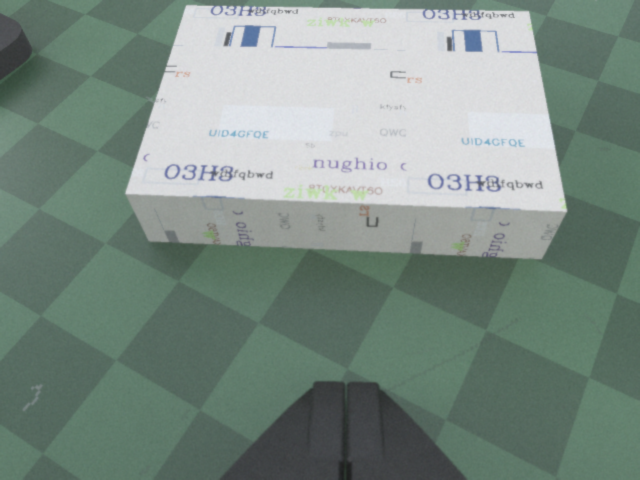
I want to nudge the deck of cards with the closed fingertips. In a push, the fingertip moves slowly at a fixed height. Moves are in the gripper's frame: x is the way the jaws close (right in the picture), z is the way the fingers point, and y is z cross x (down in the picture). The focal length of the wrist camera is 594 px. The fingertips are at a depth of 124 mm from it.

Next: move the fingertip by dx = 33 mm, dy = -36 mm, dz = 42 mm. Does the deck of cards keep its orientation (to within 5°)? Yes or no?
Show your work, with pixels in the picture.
The push goes from [346, 395] to [477, 187].
In the picture, it goes mostly up.
The center of mass is at [347, 120]. Projected to the push's height, it's at [347, 133].
The push's line passes right of the center of mass.
Pushing up, right of the center of mass, turns it counterclockwise.
Answer: No
